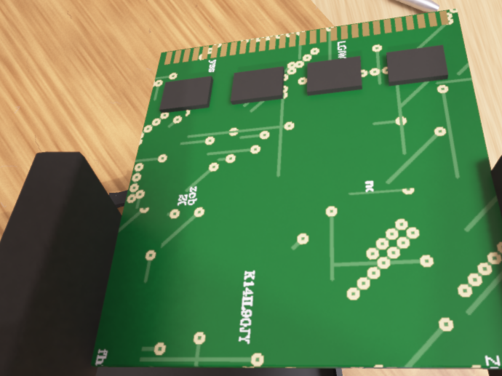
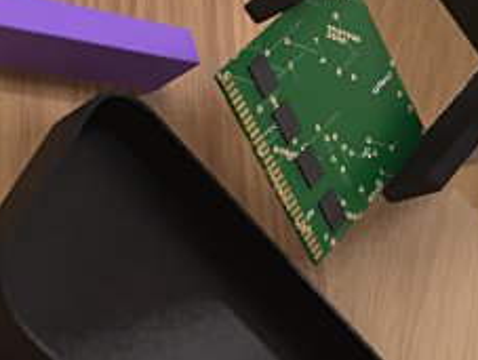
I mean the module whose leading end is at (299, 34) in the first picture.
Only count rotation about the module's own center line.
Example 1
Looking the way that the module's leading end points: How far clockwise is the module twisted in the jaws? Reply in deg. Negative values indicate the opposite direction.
-12
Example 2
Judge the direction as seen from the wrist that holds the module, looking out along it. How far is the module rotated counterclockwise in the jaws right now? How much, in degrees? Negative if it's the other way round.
12
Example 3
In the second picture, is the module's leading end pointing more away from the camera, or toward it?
Toward
